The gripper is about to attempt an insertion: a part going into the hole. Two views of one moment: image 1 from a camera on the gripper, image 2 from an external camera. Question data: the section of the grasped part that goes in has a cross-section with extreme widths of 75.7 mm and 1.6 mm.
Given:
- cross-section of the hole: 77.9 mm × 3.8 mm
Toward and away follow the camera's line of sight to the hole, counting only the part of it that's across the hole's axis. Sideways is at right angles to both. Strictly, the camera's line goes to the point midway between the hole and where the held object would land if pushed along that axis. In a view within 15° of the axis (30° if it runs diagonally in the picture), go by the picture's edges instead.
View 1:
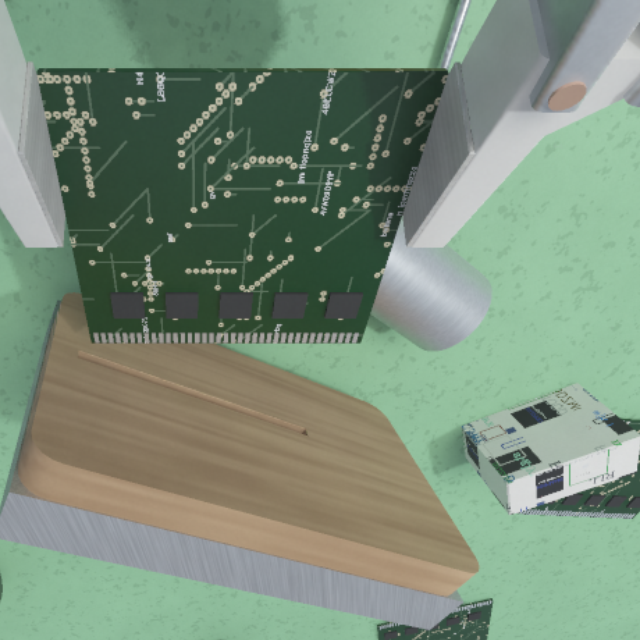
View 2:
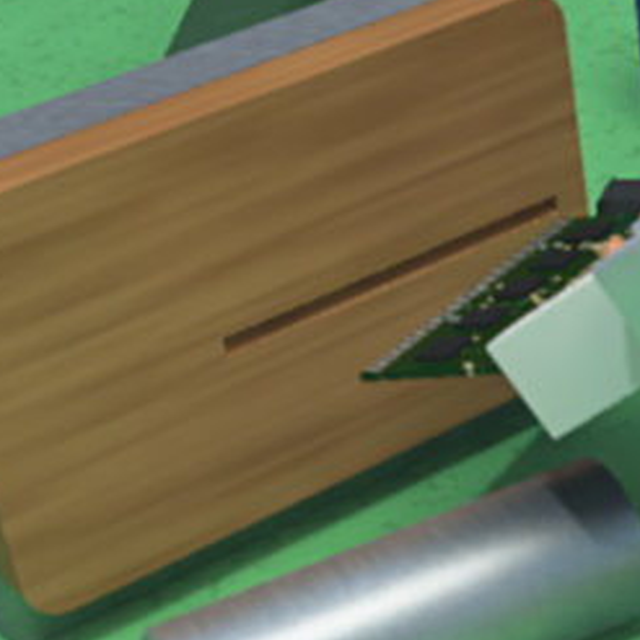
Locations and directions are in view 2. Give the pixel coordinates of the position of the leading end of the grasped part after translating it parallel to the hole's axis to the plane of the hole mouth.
[408, 260]
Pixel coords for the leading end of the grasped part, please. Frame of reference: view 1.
[225, 341]
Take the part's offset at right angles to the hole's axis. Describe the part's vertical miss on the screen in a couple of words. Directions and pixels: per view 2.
Too far up
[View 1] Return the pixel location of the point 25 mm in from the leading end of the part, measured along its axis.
[230, 266]
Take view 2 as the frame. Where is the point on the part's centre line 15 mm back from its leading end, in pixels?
[531, 290]
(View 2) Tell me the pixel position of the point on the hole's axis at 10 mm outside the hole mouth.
[426, 290]
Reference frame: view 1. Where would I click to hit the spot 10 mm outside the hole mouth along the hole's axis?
[216, 370]
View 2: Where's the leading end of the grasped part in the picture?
[466, 295]
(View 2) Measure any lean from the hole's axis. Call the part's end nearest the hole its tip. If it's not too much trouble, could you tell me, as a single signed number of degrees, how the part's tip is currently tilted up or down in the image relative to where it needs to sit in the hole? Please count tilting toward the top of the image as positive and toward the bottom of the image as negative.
-29°
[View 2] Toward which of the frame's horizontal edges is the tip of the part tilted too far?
Toward the bottom edge
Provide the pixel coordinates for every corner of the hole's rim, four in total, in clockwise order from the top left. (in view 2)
[223, 339], [555, 196], [557, 212], [227, 356]
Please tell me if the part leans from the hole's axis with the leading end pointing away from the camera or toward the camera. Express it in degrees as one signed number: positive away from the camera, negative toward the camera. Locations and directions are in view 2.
-8
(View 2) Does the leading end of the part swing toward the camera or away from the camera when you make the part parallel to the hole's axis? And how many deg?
8° away
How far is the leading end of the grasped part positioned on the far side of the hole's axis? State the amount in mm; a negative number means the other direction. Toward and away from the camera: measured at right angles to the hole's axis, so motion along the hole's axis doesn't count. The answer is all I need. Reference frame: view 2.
0
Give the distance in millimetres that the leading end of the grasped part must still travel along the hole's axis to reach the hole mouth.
20 mm
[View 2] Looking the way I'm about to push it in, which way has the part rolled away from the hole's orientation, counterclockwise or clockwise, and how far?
Clockwise, 3°.
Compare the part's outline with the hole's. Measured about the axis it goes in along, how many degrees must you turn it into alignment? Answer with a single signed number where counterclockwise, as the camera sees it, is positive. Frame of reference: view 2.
+3 degrees
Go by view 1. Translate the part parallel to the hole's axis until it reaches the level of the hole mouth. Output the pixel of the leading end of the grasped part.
[194, 397]
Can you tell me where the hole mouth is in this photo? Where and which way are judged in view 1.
[201, 396]
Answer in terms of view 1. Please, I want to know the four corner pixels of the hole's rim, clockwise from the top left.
[79, 350], [305, 428], [308, 435], [78, 357]
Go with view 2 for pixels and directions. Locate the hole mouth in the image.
[398, 272]
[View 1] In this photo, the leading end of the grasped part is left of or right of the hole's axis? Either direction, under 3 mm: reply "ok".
ok
